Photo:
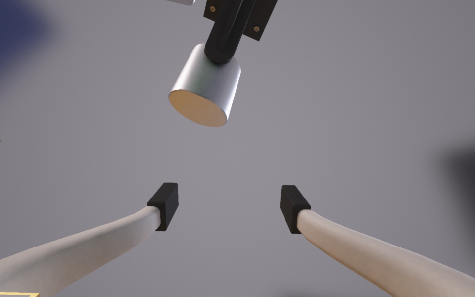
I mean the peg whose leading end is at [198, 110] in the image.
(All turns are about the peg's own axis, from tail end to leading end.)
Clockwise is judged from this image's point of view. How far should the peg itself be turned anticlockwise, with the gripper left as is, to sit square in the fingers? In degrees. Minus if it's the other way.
9

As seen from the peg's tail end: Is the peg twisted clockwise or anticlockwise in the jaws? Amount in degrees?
anticlockwise, 9°
